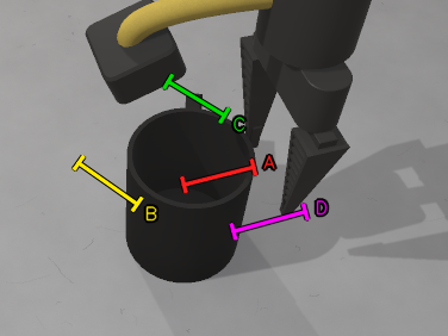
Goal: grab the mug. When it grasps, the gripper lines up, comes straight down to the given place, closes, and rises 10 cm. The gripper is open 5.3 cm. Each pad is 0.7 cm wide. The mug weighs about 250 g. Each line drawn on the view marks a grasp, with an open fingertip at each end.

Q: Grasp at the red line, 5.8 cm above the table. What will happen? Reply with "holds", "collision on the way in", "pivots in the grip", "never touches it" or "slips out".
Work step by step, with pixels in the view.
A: Open fingertips: [183, 184] and [253, 167]
Way in: clear.
The fingers overlap it by 3.5 cm from their tips.
Width at the pads: 0.3 cm
Once gripped, the pads press on it head-on.
Weight: about 250 g
Center of mass: [185, 195], 3.8 cm horizontally from the middle of where it's gripped
The pads can hold that.
Answer: holds
